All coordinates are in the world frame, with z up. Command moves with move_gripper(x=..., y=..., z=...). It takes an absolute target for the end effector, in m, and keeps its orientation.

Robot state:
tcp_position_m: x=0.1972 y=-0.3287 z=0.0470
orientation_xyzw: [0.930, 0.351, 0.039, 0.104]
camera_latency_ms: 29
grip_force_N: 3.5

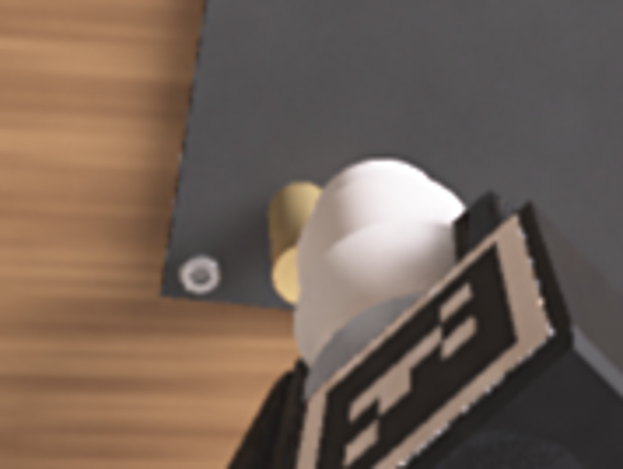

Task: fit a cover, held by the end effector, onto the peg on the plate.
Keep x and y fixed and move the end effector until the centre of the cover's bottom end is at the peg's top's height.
move_gripper(x=0.1972, y=-0.3287, z=0.0454)
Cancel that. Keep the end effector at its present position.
move_gripper(x=0.1972, y=-0.3287, z=0.0470)
